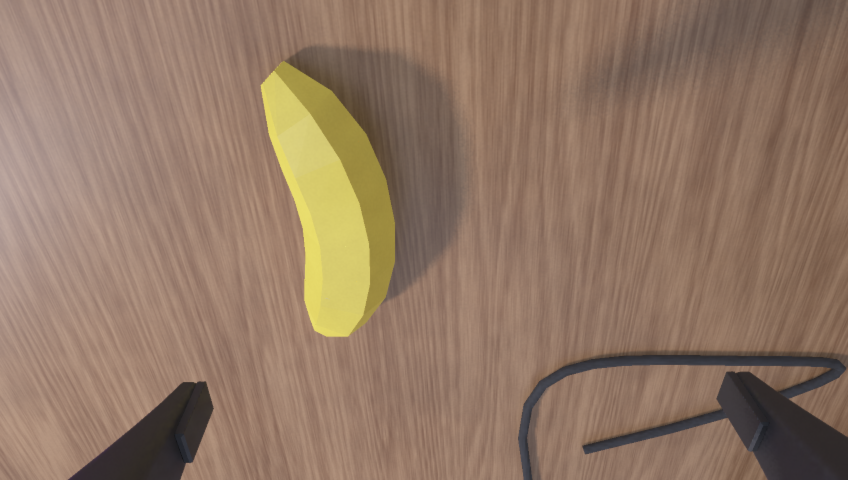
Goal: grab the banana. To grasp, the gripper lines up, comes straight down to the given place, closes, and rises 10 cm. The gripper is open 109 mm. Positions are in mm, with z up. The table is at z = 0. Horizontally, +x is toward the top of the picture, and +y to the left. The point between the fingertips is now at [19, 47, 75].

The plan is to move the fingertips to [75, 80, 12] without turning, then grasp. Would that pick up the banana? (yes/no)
no
